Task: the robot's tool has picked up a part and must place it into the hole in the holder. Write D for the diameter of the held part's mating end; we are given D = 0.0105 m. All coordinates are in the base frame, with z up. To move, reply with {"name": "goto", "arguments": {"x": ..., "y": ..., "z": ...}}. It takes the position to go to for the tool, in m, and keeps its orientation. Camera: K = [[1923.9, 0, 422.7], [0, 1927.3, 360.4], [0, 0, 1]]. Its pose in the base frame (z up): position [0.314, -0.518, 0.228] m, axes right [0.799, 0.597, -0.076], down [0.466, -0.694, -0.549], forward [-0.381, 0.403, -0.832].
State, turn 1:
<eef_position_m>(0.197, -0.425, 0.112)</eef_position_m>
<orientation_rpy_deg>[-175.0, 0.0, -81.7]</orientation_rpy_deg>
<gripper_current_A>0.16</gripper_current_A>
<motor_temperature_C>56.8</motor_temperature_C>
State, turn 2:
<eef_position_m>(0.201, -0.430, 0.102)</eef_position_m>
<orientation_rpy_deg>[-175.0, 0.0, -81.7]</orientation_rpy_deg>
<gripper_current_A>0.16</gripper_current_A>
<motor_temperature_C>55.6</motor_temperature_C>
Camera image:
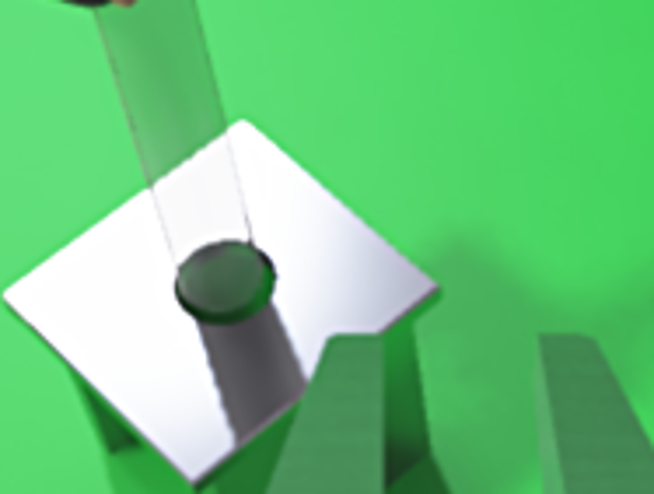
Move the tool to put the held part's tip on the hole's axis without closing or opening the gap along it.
{"name": "goto", "arguments": {"x": 0.201, "y": -0.430, "z": 0.102}}
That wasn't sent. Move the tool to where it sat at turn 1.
{"name": "goto", "arguments": {"x": 0.197, "y": -0.425, "z": 0.112}}
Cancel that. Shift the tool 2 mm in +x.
{"name": "goto", "arguments": {"x": 0.203, "y": -0.430, "z": 0.102}}
